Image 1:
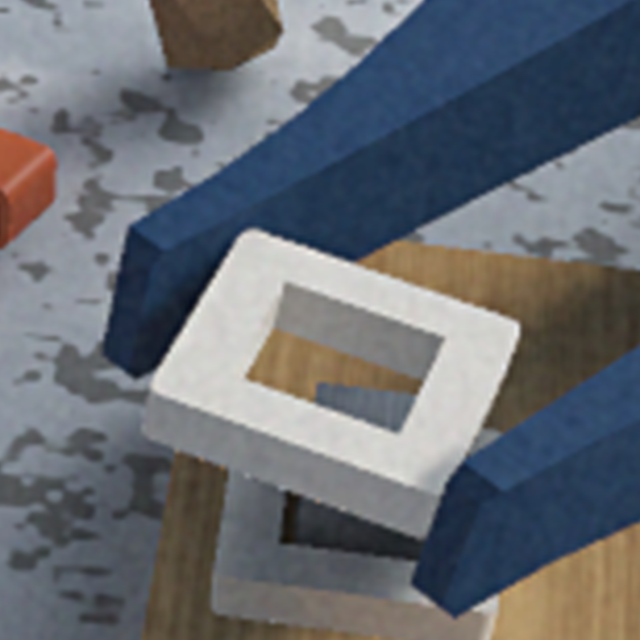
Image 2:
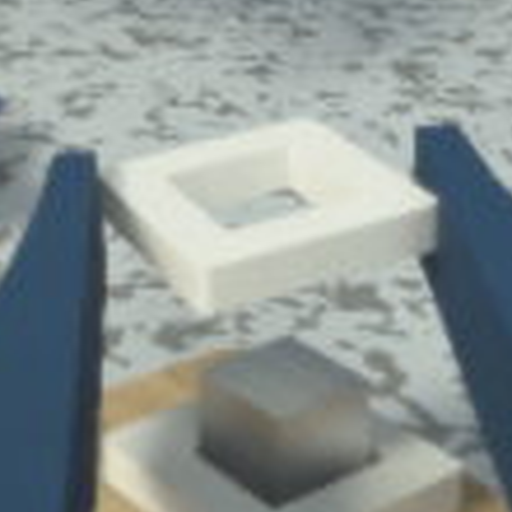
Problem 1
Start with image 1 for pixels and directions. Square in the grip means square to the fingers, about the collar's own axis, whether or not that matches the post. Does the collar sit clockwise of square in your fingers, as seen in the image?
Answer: No
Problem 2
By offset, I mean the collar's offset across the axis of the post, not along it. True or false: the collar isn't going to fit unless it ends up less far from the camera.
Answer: False
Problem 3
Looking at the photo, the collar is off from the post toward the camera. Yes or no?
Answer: Yes
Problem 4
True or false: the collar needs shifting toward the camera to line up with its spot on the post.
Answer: False
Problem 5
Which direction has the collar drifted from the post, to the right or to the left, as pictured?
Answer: It has drifted to the left.
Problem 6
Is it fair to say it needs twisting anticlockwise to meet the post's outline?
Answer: Yes
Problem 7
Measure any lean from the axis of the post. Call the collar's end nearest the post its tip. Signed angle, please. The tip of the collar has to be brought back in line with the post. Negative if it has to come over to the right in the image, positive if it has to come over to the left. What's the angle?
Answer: -6°
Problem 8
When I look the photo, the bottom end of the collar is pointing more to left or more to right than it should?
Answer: left
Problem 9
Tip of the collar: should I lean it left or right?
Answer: Right.
